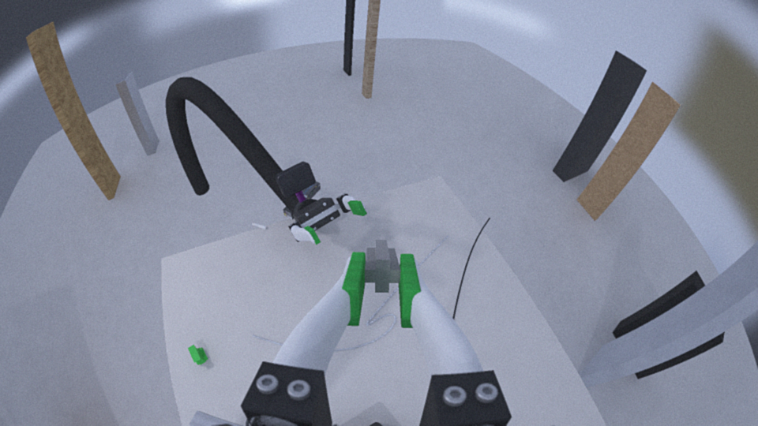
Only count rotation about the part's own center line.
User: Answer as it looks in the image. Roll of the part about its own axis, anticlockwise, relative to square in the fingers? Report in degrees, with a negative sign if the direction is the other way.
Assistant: 0
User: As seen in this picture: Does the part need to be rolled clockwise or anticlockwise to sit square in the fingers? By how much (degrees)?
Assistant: 0°
